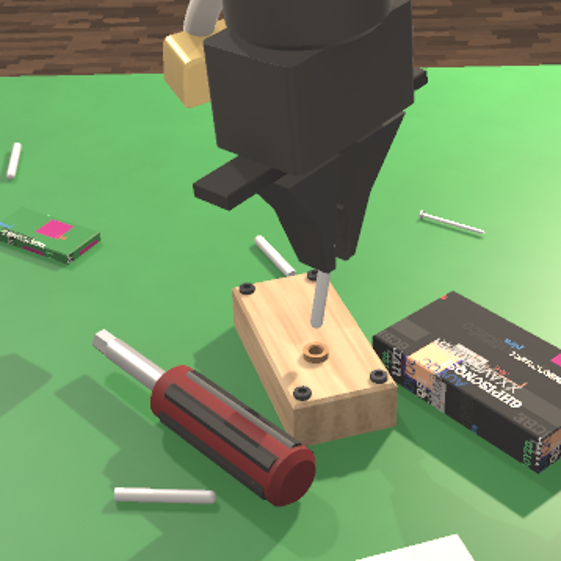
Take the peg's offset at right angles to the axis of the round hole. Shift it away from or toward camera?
Toward

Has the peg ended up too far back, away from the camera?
Yes

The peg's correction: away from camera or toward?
Toward the camera.

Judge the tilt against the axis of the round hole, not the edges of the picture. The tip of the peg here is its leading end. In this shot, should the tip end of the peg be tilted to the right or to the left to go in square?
It should be tilted to the right.

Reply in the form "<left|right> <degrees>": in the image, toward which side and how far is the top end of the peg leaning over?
right 8
